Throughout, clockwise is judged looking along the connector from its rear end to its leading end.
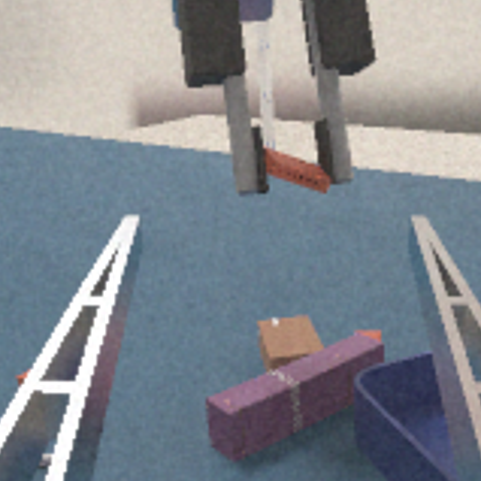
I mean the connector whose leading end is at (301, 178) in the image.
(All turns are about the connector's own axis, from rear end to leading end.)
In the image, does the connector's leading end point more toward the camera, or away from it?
Toward
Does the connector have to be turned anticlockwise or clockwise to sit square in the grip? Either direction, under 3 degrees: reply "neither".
Clockwise
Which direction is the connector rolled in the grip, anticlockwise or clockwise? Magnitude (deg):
24.9 degrees anticlockwise
